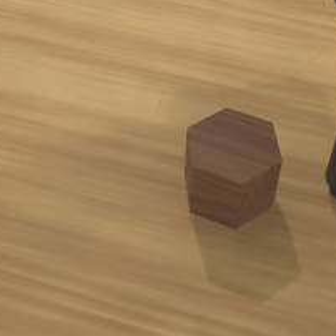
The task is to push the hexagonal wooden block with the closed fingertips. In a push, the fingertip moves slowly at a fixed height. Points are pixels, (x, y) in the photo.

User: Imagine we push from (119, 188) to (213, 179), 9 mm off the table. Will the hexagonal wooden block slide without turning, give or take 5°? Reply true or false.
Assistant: true
